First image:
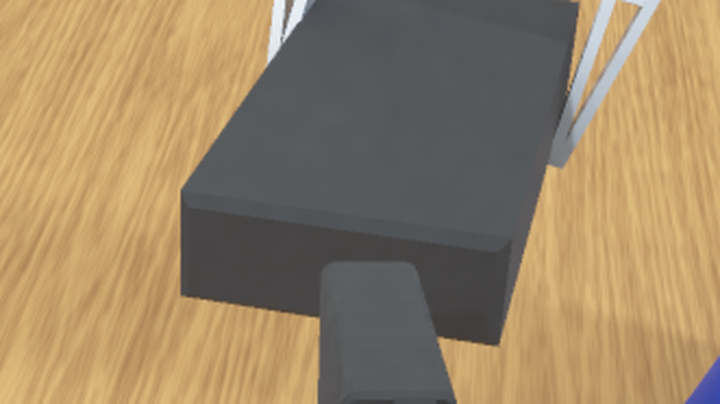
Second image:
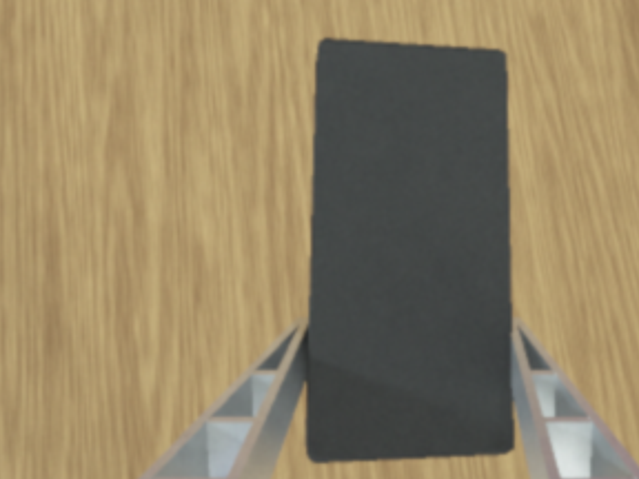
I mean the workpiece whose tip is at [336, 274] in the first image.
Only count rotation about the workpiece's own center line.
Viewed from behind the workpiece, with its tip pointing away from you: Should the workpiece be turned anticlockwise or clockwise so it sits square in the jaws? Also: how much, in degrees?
11° anticlockwise

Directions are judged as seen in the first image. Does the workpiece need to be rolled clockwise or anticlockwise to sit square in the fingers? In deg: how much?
11° clockwise
